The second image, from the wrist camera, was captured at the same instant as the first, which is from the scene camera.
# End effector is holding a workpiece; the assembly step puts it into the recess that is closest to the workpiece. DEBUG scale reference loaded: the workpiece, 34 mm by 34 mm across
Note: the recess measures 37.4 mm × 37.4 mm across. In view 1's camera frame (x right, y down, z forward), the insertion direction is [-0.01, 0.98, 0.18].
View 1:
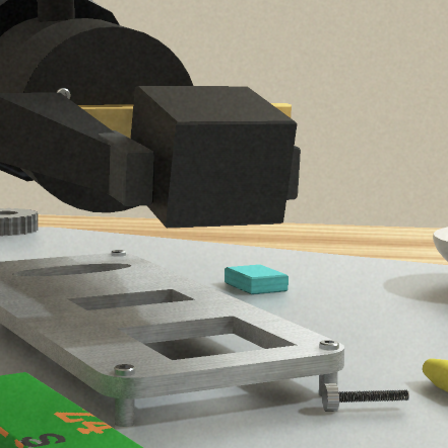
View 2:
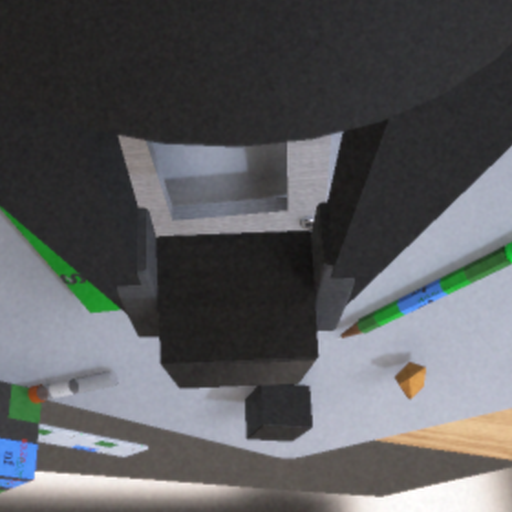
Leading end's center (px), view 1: (202, 204)
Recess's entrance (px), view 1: (204, 336)
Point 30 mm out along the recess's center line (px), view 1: (205, 229)
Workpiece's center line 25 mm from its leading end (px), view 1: (212, 118)
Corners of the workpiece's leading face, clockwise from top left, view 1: (129, 185), (235, 182), (280, 224), (166, 228)
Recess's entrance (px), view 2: (222, 173)
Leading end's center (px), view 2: (234, 261)
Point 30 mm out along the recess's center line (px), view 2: (224, 262)
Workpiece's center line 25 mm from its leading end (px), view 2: (238, 358)
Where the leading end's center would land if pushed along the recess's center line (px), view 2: (230, 148)
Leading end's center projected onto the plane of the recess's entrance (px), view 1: (201, 328)
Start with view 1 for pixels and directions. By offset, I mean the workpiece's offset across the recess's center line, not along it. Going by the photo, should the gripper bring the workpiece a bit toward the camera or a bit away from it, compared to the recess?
A bit toward the camera, 9.3 mm.
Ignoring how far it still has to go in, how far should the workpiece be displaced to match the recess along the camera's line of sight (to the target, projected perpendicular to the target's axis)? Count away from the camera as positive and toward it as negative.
-9.3 mm
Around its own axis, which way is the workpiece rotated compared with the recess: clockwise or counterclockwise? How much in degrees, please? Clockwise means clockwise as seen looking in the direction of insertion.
Clockwise, 5 deg
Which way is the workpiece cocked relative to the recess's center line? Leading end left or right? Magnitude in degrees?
Left, 6 deg
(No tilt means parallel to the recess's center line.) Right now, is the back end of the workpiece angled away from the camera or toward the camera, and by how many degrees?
Toward the camera, 12 degrees
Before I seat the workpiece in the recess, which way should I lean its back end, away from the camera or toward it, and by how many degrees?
Away from the camera, by 12 degrees.
